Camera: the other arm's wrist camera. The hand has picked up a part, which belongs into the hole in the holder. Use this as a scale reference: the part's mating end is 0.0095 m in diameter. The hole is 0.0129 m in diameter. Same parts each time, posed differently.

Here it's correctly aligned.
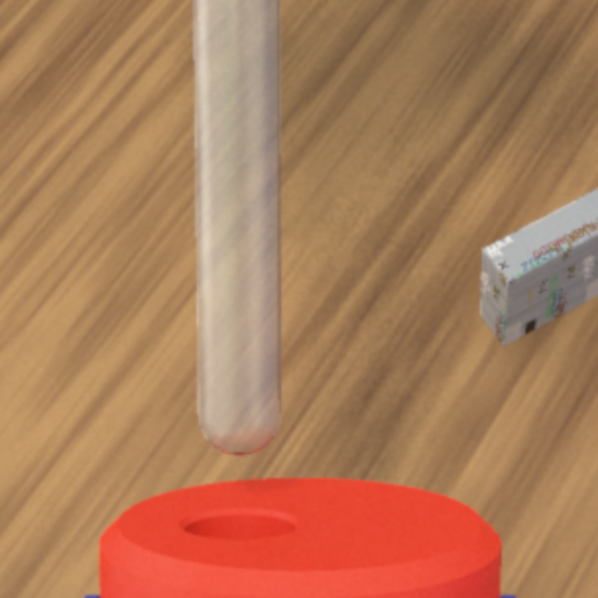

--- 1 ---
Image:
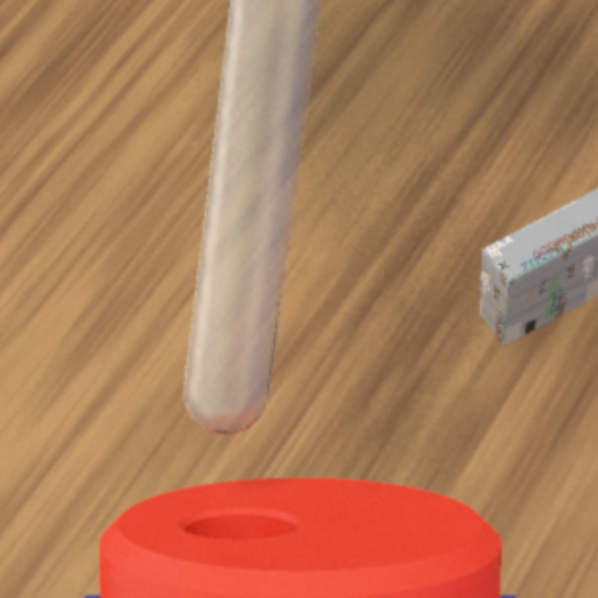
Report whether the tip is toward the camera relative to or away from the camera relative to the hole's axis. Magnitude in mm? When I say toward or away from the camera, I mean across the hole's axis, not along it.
toward, 3.7 mm

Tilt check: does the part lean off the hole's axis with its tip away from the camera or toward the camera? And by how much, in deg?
away, 3°

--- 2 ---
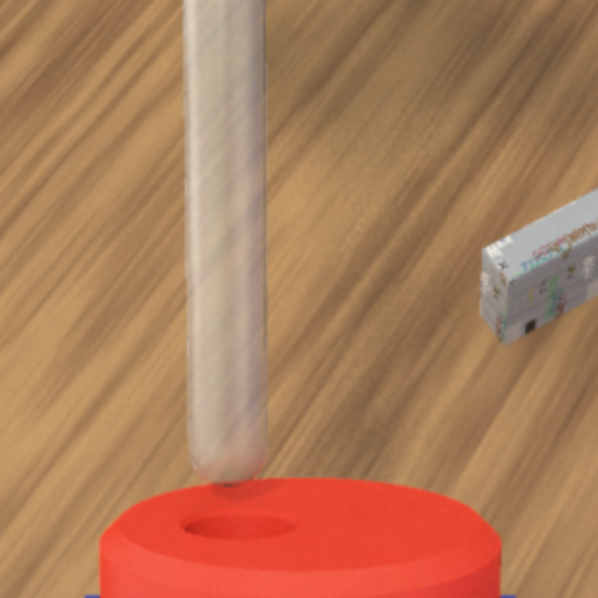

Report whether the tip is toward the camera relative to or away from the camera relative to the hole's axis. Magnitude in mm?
away, 6.7 mm

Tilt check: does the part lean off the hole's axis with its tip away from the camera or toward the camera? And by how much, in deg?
0°
